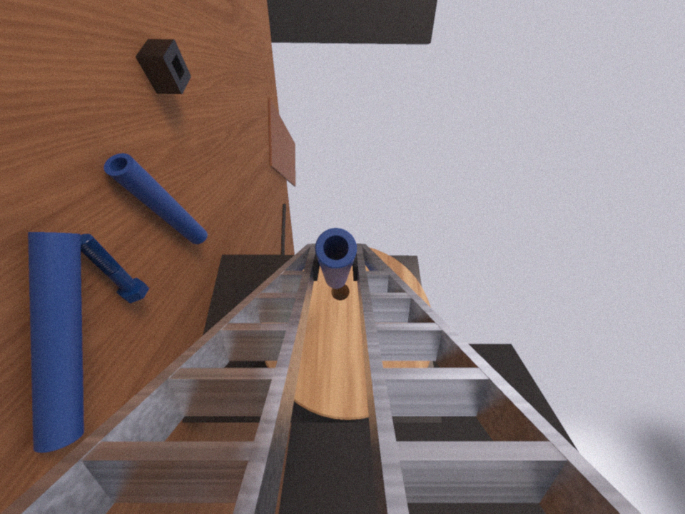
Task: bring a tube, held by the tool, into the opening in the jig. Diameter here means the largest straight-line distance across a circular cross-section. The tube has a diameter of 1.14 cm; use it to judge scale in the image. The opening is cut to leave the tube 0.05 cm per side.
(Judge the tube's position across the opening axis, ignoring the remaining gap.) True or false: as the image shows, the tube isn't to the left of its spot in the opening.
False
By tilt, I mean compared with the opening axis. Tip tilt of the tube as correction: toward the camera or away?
As correction, the tip should be tilted 16.4° toward the camera.
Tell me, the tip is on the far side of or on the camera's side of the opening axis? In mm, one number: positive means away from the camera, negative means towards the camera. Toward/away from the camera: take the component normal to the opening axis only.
-8.2
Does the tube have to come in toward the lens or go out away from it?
out
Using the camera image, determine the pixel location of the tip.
[335, 277]
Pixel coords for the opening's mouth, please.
[340, 291]
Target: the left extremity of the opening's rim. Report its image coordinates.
[331, 291]
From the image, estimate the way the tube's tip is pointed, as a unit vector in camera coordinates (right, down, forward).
[-0.02, 0.20, 0.98]
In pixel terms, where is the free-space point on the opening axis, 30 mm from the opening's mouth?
[340, 273]
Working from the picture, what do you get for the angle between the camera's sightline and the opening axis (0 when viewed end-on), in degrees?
20.4
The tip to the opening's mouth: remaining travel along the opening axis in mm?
42.7 mm
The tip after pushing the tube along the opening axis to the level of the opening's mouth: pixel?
[336, 303]
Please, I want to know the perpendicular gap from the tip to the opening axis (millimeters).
8.6
